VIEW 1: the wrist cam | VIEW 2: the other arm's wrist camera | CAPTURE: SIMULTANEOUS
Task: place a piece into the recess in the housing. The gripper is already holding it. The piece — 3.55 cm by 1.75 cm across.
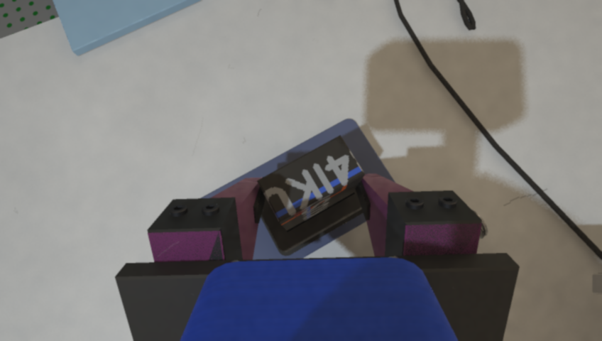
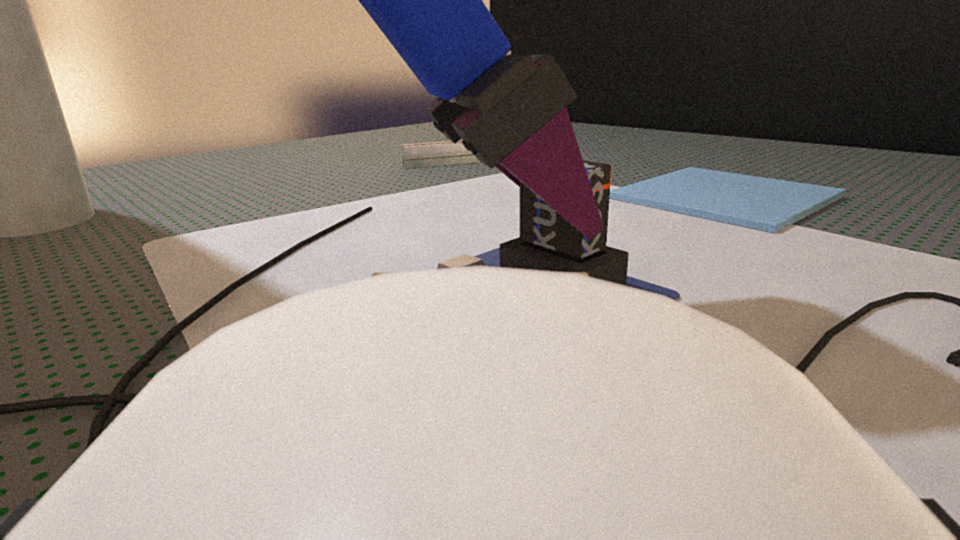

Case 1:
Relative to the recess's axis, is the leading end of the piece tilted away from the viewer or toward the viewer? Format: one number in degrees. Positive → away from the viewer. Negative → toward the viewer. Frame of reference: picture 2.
0

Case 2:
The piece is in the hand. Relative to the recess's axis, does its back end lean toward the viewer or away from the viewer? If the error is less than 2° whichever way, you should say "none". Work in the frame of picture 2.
none

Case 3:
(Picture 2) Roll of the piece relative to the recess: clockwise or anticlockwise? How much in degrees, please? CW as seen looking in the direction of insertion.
0°

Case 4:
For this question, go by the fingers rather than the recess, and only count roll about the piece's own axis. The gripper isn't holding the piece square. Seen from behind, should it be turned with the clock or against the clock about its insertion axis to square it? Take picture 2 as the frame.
It should be turned with the clock.

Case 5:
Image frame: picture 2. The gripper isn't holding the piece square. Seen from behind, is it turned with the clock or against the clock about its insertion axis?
It's turned against the clock.
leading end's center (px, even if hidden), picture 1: (311, 195)
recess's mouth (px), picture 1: (311, 195)
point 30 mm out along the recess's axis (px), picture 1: (311, 181)
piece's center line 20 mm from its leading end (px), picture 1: (310, 186)
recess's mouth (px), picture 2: (562, 248)
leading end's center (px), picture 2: (561, 244)
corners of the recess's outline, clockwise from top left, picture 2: (518, 244), (544, 234), (608, 252), (582, 263)
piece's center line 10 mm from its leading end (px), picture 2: (562, 223)
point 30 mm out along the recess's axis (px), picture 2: (563, 182)
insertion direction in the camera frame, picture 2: [0.03, 0.93, 0.38]
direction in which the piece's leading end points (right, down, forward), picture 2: [0.03, 0.92, 0.38]
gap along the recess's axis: 1.6 mm
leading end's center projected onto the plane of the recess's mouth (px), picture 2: (561, 248)
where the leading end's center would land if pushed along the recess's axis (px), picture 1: (311, 196)
